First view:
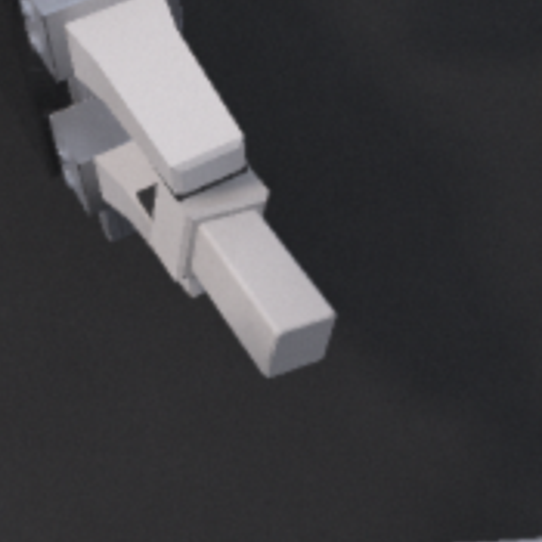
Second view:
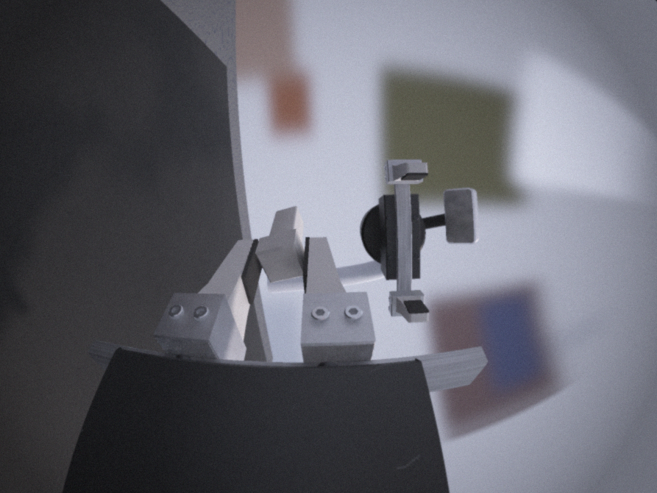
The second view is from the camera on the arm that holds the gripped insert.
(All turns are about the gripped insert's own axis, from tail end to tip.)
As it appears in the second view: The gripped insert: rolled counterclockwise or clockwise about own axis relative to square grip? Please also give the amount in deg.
Counterclockwise, 14.0°

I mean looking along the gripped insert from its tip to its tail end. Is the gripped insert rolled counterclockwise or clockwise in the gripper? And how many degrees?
Clockwise, 14.0°

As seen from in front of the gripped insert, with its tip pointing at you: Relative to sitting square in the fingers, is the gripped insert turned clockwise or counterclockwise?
Clockwise

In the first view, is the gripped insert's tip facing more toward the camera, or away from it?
Toward
